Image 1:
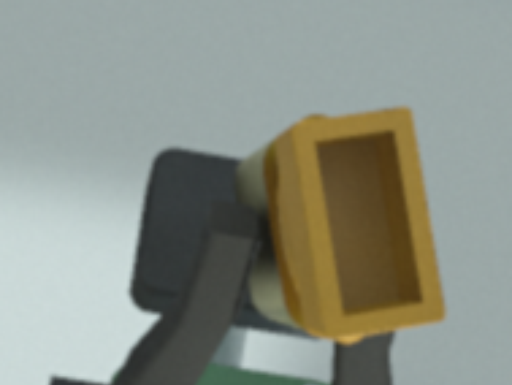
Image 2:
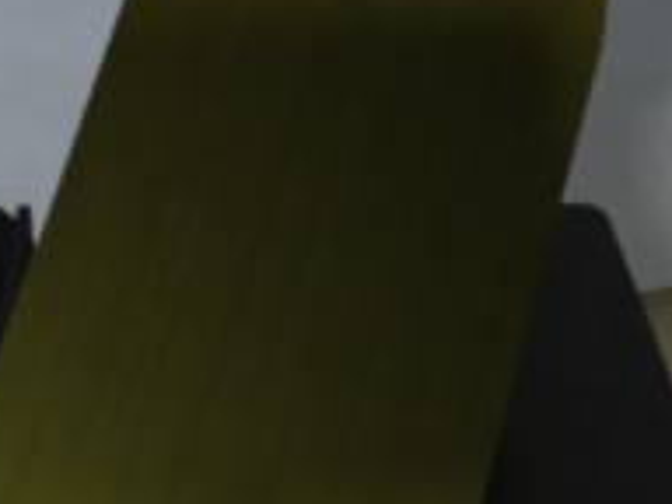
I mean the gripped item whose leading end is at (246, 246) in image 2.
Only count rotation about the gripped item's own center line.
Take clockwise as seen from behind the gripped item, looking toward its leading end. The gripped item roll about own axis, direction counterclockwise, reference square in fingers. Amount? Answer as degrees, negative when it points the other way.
-19
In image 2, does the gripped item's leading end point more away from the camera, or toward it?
Away
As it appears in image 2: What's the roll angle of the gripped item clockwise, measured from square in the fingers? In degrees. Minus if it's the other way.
19
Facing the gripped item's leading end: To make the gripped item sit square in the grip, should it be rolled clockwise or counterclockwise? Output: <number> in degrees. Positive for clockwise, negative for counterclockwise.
19
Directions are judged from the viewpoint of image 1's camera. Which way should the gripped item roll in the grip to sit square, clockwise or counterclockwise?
Clockwise
